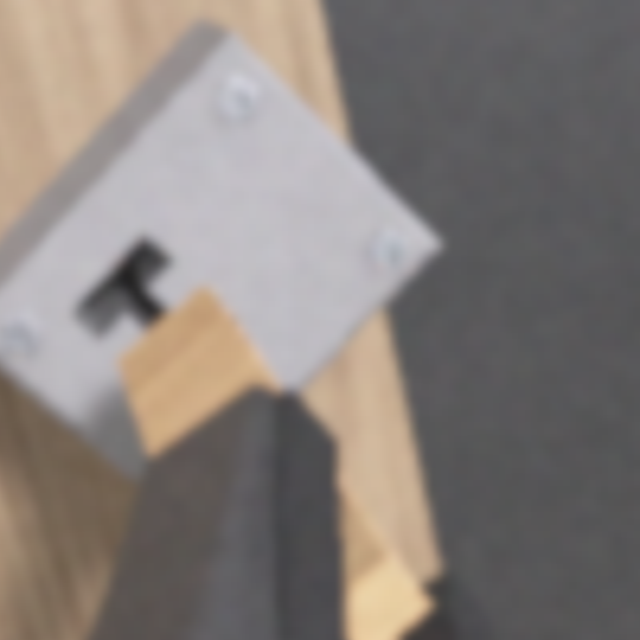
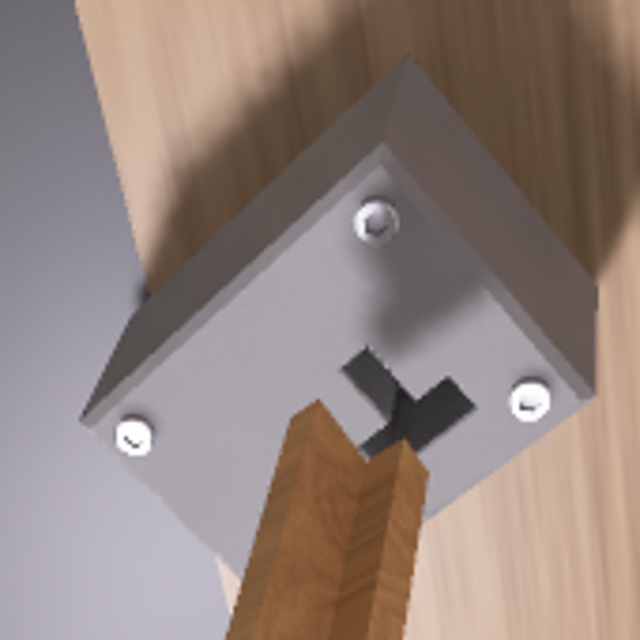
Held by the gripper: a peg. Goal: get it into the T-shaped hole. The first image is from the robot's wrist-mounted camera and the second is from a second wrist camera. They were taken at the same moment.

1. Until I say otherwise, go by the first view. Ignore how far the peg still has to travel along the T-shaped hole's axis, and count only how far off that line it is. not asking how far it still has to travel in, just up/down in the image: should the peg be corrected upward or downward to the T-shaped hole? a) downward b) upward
b
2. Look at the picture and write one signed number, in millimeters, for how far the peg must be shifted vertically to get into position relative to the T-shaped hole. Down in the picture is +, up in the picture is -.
-2 mm
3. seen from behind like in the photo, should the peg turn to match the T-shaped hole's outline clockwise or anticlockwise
anticlockwise
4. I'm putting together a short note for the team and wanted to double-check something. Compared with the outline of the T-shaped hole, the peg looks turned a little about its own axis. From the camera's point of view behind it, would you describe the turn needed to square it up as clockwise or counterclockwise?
Counterclockwise
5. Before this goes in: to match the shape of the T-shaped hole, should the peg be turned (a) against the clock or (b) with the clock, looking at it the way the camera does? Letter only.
a
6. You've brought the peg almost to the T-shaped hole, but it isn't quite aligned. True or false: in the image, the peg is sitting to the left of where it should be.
False
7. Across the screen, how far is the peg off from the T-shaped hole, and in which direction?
4 mm to the right
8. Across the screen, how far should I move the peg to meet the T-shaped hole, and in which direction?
4 mm to the left
